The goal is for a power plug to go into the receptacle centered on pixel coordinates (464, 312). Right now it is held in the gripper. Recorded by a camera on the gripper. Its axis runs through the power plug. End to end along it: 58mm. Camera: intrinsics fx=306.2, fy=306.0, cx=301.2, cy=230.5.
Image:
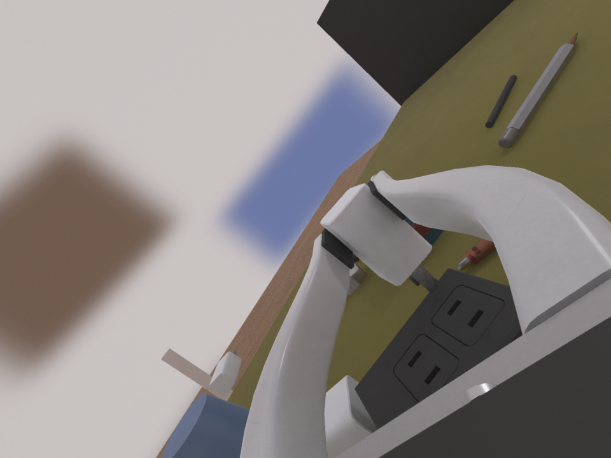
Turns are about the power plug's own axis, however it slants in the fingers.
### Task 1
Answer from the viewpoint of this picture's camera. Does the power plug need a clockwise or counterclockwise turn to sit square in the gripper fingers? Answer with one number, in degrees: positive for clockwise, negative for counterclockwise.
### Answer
22
